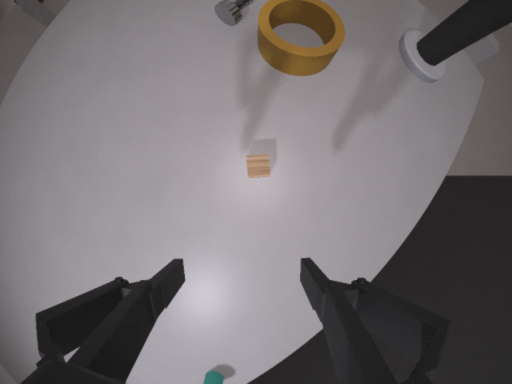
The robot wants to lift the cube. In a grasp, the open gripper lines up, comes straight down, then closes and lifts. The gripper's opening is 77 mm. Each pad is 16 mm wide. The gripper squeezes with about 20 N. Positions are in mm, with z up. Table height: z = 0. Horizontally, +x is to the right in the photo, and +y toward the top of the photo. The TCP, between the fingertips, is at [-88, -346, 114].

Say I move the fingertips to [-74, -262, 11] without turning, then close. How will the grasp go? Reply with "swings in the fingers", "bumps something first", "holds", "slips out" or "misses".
holds
